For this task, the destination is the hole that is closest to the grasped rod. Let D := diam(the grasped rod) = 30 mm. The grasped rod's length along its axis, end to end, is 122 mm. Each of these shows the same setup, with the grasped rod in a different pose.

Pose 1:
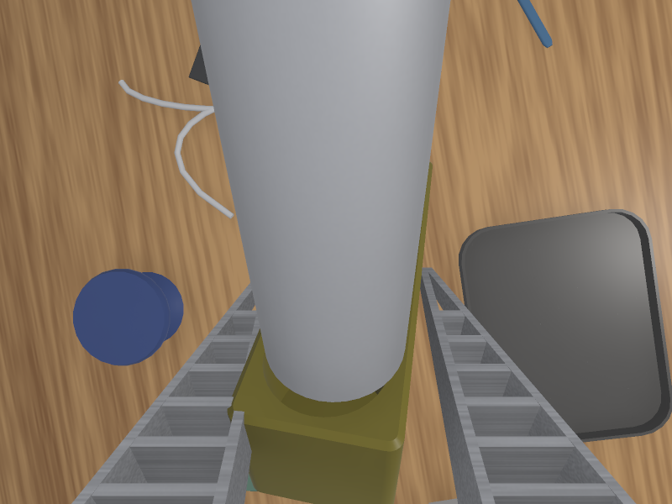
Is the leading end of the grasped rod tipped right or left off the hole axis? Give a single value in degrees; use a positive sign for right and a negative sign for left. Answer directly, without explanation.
0

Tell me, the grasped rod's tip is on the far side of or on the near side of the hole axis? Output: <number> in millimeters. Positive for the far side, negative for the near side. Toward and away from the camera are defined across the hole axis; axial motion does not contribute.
-4
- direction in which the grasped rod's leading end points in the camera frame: [0.02, 0.74, 0.67]

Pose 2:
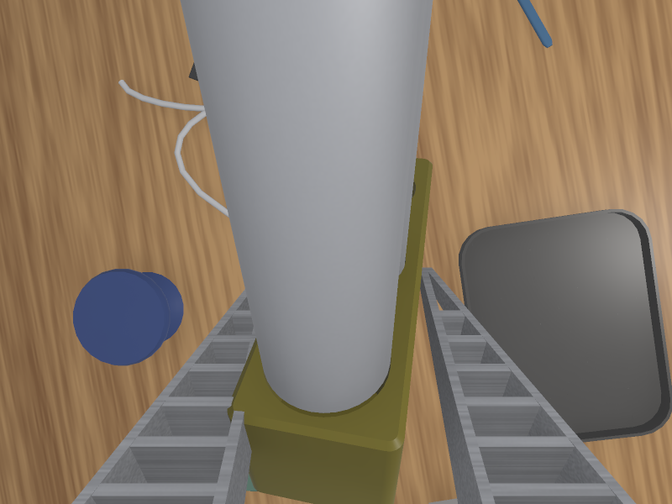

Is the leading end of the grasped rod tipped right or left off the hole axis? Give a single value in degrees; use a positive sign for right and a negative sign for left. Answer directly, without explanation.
0

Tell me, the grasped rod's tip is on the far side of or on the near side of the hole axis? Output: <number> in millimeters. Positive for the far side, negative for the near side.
0
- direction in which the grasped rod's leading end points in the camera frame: [0.02, 0.74, 0.67]

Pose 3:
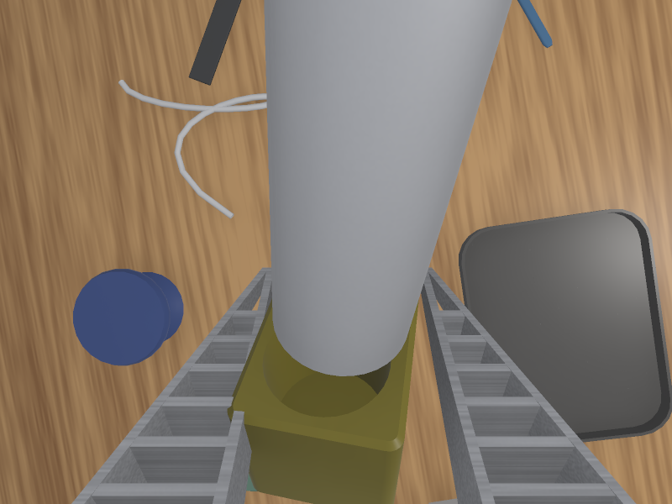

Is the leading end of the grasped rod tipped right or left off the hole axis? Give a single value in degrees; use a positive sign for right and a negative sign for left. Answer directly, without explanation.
-6

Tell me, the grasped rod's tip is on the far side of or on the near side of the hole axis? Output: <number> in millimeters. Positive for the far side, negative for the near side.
2
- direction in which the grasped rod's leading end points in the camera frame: [-0.08, 0.72, 0.69]

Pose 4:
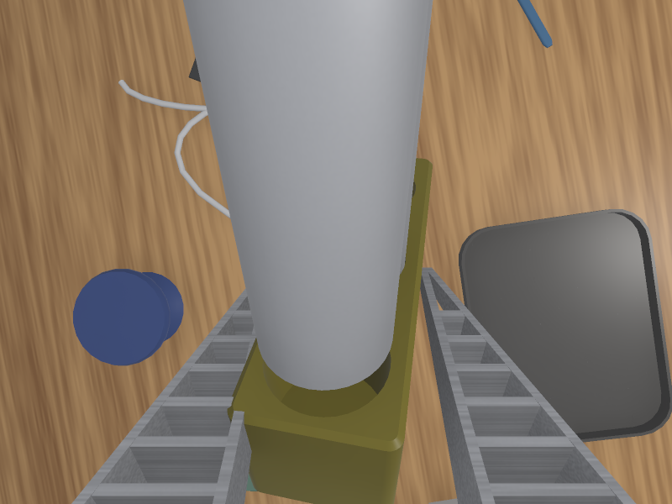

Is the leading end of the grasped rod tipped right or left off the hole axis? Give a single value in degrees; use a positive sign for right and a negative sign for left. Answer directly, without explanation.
0

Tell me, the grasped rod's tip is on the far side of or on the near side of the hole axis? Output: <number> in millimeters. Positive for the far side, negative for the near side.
0
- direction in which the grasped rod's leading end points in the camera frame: [0.01, 0.74, 0.67]

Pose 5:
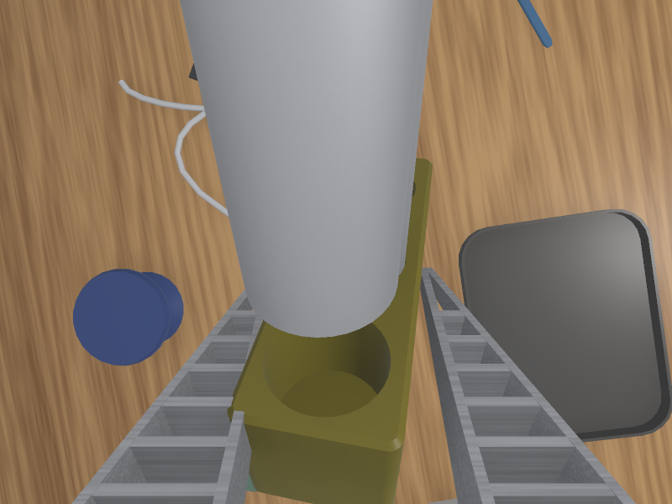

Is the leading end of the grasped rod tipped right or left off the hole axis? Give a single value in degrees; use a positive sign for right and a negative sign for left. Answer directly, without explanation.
0

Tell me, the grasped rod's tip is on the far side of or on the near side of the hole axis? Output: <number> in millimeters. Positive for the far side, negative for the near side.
0
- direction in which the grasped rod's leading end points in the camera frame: [0.02, 0.74, 0.67]

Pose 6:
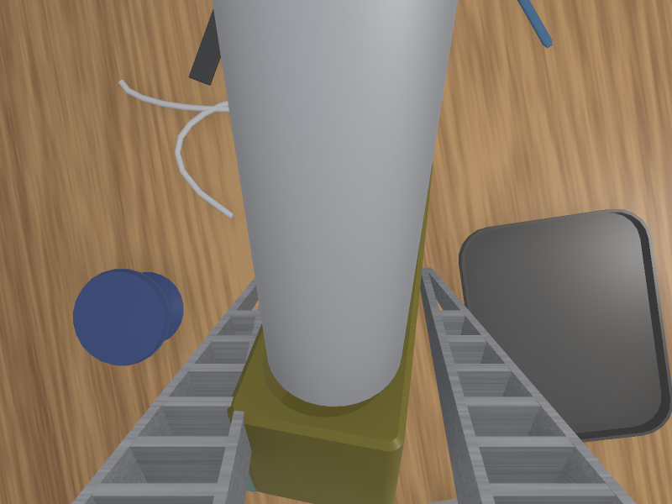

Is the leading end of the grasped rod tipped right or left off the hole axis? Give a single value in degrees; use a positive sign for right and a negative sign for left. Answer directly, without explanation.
-2

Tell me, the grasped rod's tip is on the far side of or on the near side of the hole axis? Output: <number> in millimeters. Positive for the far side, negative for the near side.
-2
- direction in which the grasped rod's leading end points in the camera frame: [-0.01, 0.76, 0.65]
